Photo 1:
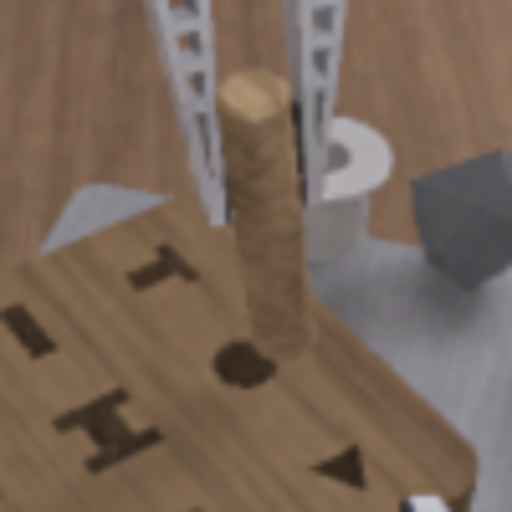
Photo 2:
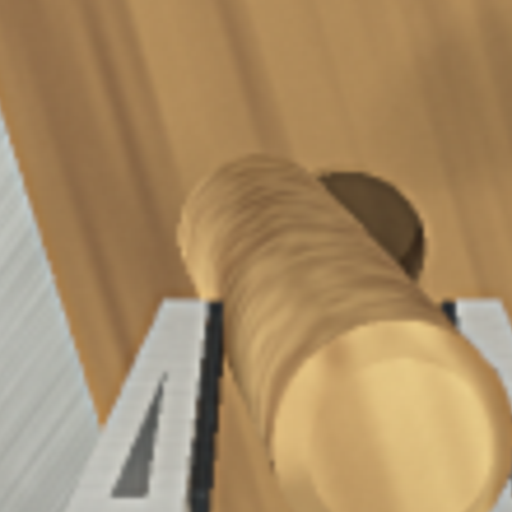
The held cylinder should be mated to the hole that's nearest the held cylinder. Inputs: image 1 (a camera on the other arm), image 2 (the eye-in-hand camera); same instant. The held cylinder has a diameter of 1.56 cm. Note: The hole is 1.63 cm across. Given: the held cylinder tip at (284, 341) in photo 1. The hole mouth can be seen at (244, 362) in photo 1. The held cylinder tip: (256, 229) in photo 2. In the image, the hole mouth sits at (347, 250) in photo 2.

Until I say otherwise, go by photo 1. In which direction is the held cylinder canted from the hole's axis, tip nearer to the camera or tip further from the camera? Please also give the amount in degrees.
5.3° further

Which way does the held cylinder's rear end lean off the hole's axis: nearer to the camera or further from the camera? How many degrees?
5.3° nearer

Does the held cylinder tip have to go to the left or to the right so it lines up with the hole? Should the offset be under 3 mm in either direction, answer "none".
left

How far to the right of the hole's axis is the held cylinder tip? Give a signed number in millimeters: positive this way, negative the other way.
+10.0

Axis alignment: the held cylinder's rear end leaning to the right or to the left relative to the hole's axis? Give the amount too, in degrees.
7.0° left

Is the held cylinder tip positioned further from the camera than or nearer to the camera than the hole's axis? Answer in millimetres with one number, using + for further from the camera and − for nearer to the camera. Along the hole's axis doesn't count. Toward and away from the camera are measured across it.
-0.6

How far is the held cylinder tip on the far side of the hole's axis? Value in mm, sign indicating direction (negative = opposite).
-0.6
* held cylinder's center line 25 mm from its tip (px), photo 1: (275, 275)
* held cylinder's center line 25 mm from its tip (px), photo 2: (286, 276)
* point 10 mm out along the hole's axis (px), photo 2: (347, 272)
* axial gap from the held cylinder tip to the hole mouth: 8.9 mm
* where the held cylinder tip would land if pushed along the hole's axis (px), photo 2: (259, 211)
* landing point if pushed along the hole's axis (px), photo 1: (282, 366)
